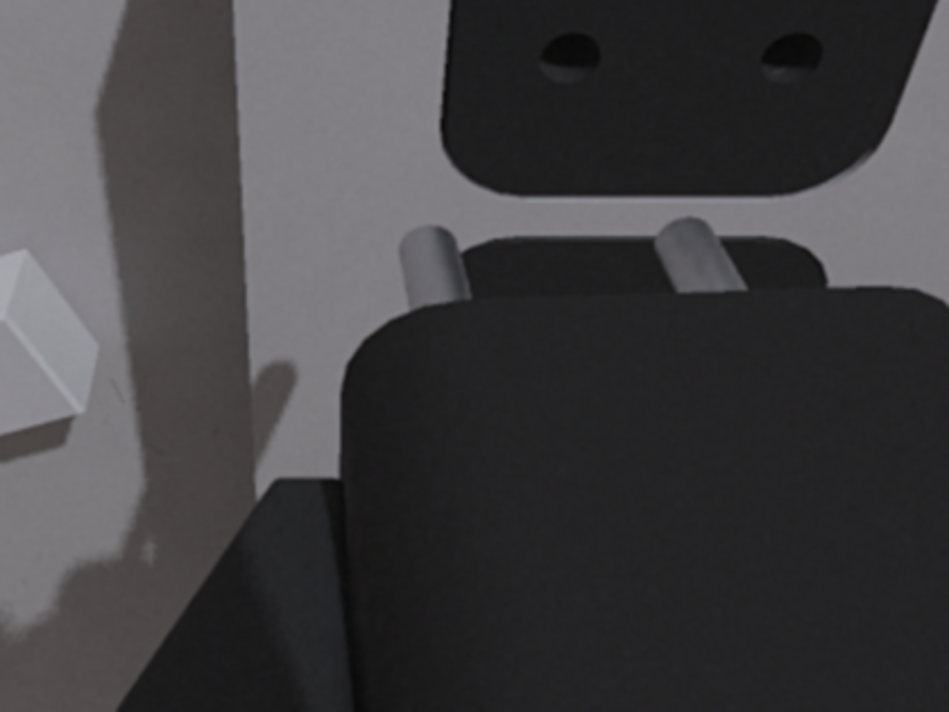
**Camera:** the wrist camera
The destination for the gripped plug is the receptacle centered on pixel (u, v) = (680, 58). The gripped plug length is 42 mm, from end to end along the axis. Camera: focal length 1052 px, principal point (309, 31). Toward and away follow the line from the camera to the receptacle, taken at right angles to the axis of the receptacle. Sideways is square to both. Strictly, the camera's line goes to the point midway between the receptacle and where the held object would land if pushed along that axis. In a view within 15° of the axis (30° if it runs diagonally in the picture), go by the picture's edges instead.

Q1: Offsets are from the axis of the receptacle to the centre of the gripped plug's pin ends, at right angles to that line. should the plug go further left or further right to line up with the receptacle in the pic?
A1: further right
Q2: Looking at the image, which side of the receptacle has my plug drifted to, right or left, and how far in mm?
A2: Left, 14.2 mm
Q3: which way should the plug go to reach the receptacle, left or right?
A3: right
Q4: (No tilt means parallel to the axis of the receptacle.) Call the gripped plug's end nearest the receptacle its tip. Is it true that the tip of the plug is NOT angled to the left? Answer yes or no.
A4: no
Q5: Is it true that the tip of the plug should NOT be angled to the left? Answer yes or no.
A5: yes
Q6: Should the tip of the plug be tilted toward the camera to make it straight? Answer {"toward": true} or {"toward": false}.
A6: {"toward": true}
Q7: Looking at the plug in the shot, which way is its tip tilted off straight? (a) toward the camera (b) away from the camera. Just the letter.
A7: b
